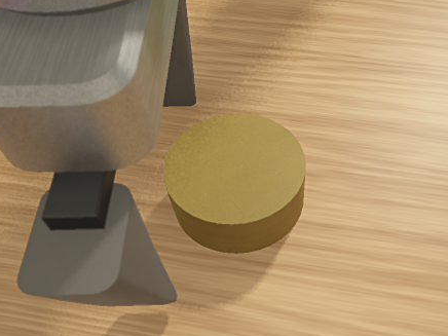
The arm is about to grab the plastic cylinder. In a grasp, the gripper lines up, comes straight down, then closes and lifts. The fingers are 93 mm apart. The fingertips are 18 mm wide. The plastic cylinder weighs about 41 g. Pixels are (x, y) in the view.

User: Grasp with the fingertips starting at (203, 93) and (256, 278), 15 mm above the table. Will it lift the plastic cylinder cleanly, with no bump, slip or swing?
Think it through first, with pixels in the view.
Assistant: Way in: clear.
The fingers overlap it by 6 mm from their tips.
Width at the pads: 52 mm
Once gripped, the pads press on it head-on.
Weight: about 41 g
Center of mass: (237, 181), 4 mm horizontally from the middle of where it's gripped
The pads can hold that.
Answer: Yes.
